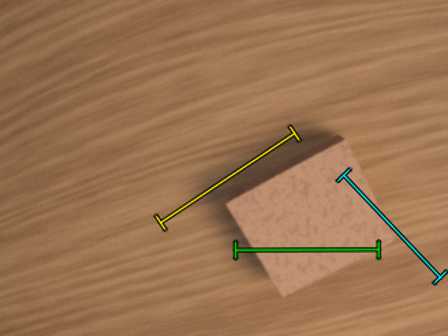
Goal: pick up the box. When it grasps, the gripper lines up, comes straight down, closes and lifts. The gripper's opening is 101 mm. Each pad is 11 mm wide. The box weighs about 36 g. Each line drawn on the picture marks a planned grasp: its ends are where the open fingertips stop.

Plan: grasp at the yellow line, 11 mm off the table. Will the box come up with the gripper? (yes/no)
no
